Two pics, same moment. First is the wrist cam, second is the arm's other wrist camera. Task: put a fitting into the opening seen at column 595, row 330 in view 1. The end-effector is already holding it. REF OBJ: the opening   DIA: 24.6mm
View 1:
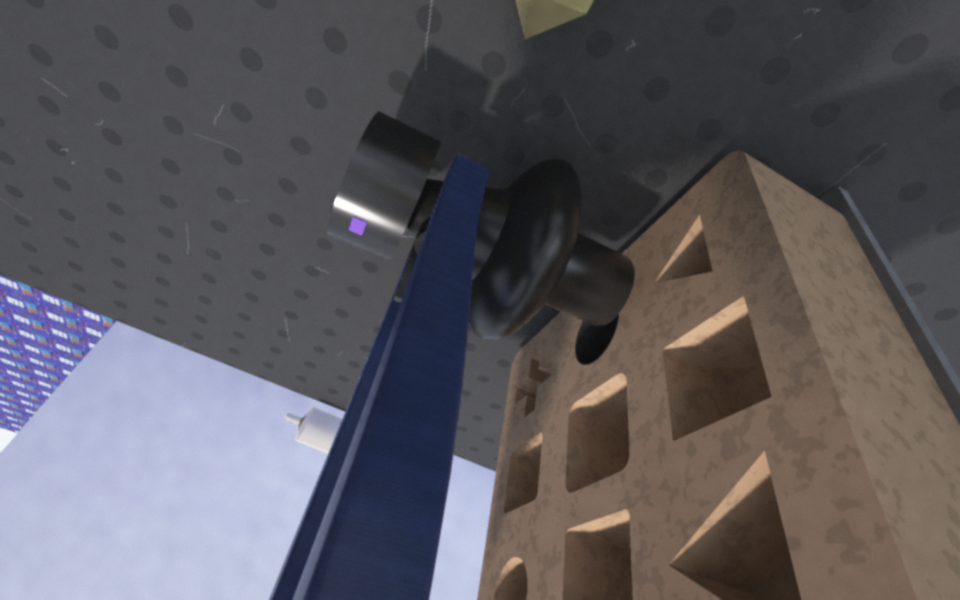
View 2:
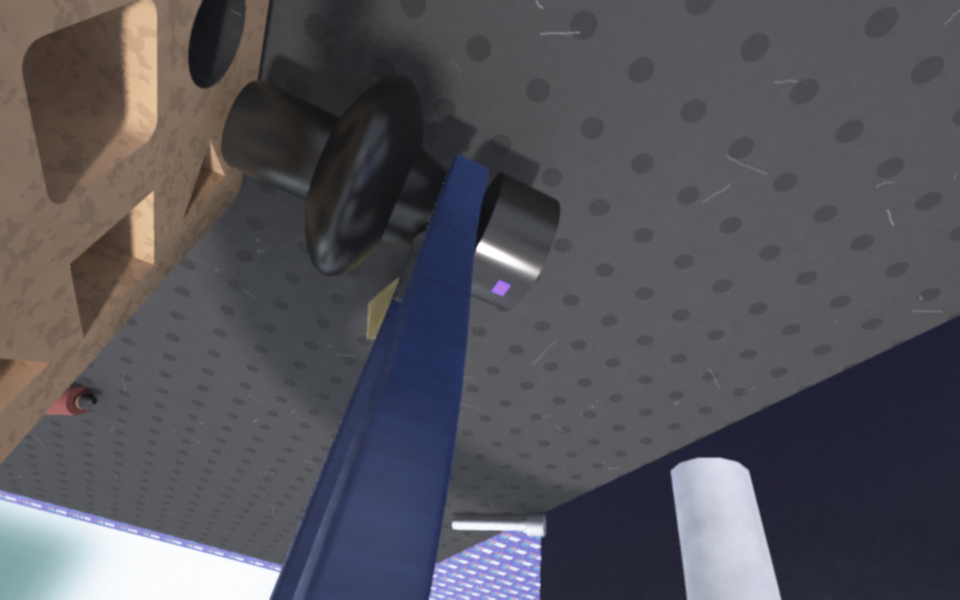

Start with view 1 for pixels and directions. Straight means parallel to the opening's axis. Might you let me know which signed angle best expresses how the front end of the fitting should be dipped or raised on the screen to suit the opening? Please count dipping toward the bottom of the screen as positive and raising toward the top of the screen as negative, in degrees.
+2°
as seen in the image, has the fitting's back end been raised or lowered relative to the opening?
it's been lowered.
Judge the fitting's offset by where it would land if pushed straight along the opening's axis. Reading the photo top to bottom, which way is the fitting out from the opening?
Toward the top
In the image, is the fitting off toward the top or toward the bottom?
Top
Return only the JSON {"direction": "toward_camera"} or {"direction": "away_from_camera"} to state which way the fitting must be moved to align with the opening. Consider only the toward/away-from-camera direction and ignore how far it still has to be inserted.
{"direction": "away_from_camera"}
